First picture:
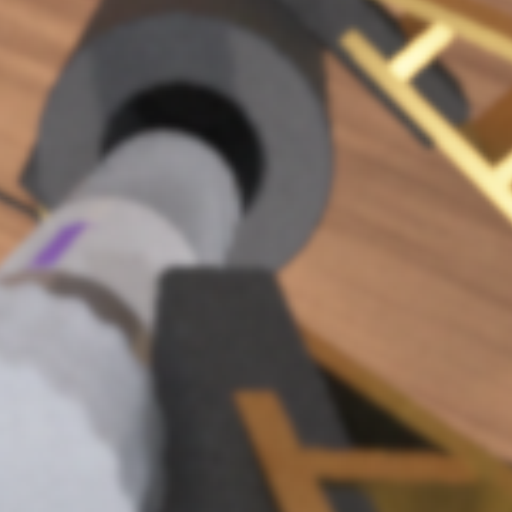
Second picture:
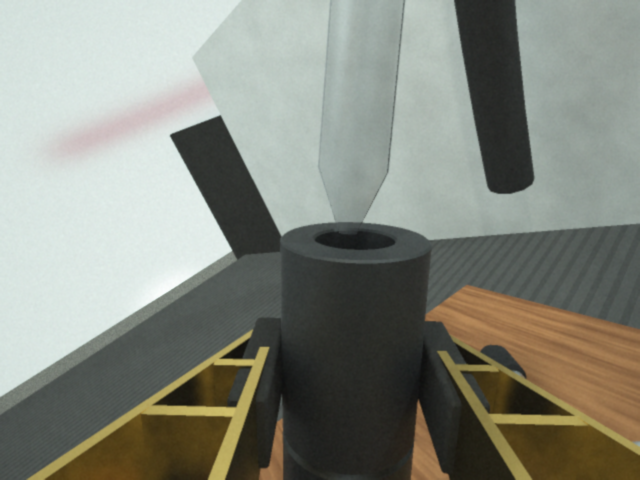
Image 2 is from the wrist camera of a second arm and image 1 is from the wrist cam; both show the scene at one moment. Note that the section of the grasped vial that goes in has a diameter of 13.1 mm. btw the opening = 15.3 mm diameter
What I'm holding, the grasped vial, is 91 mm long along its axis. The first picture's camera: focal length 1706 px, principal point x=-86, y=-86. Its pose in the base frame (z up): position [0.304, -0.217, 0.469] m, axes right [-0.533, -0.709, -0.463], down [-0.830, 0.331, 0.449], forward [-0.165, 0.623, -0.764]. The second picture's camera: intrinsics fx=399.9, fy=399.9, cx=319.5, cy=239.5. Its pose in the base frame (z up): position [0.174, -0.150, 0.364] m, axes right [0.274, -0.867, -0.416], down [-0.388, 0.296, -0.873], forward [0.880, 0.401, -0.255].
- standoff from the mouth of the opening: 1 mm
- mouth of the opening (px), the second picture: x=354, y=237
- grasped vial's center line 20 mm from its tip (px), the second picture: x=356, y=123
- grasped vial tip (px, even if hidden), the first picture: x=179, y=183
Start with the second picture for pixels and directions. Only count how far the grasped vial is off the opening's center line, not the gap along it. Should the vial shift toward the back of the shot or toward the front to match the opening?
Toward the back
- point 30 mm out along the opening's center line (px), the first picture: x=158, y=268
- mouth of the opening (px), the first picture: x=181, y=160
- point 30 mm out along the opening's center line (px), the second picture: x=361, y=69
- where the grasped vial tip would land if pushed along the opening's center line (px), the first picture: x=180, y=180
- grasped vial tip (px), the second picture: x=347, y=233
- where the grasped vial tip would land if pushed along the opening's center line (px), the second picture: x=347, y=239
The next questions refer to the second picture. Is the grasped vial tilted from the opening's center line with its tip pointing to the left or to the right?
left
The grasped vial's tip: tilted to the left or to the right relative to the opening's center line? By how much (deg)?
3° left
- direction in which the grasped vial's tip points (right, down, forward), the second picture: [-0.07, 0.99, 0.14]
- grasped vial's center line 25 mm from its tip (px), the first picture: x=145, y=235
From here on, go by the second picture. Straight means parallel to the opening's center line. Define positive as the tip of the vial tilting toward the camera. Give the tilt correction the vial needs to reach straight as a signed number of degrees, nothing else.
-8
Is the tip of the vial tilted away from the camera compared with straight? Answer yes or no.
no
